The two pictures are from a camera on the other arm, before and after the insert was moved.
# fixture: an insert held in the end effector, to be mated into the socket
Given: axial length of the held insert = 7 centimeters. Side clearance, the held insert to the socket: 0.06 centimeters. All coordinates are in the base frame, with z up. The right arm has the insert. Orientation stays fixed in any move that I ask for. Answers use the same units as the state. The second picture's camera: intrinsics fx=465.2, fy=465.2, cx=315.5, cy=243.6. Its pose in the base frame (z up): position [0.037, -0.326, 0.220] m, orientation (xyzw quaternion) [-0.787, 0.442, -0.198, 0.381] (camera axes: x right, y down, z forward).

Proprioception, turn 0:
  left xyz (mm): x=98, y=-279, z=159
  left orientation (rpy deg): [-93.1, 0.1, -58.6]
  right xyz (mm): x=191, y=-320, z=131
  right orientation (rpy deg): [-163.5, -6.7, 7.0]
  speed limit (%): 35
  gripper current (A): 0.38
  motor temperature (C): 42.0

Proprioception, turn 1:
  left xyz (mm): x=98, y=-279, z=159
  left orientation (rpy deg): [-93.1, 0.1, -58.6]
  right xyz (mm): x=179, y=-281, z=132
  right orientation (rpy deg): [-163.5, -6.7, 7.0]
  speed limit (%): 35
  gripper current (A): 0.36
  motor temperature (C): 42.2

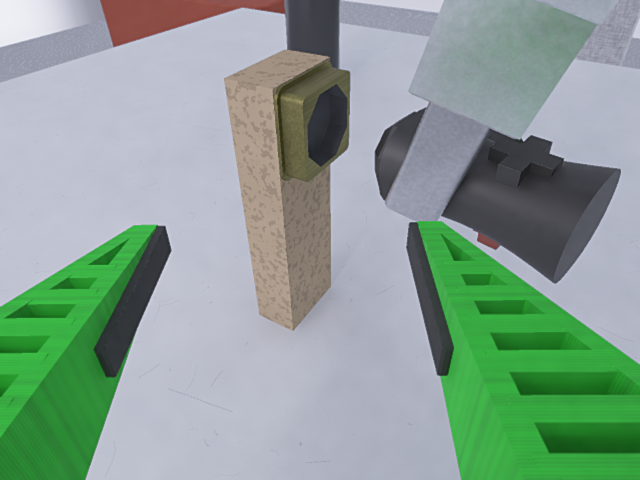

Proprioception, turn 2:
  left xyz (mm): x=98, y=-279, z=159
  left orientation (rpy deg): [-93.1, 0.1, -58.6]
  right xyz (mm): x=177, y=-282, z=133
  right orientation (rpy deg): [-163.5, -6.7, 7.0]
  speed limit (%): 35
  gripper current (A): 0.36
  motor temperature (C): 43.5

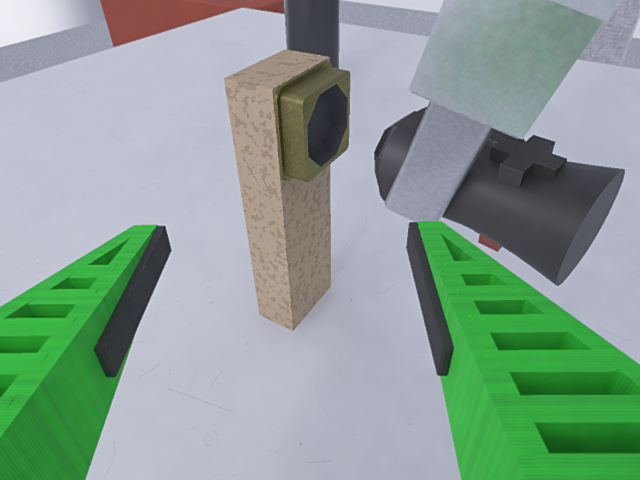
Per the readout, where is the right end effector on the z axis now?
133 mm

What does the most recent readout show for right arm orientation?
[-163.5, -6.7, 7.0]
